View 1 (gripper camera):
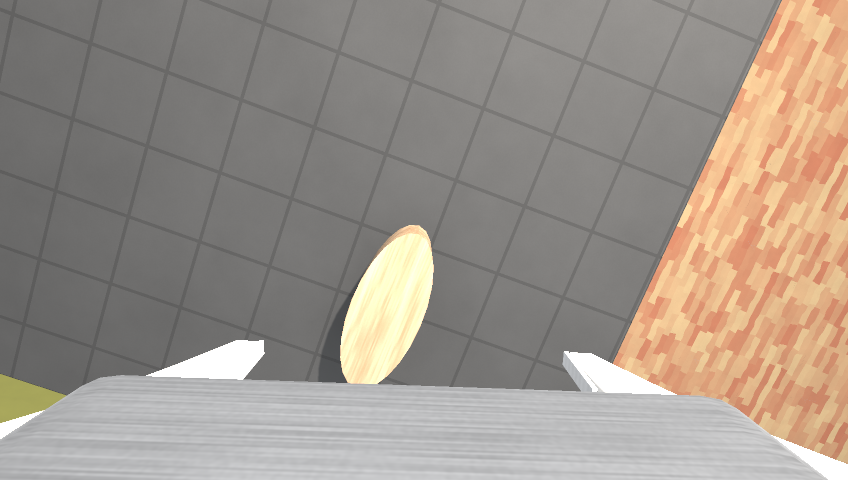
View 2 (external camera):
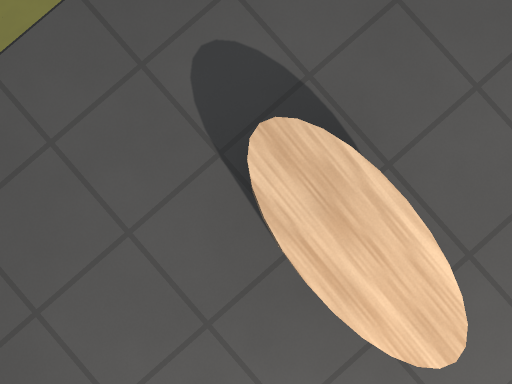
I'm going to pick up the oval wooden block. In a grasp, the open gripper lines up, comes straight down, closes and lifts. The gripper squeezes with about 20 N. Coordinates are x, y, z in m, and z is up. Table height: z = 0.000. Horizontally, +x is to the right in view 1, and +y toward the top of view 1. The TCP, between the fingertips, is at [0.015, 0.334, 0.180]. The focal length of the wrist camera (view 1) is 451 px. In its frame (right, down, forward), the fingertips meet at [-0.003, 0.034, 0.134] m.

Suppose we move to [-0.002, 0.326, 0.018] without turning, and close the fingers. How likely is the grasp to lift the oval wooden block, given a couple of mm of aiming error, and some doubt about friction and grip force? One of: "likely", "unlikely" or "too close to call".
likely

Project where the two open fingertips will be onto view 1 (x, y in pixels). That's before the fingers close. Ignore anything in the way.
[324, 260] and [460, 266]

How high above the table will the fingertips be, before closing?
0.018 m

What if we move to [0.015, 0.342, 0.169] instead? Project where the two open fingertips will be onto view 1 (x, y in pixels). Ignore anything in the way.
[274, 309] and [553, 319]

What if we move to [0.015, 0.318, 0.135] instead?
[305, 340] and [526, 349]
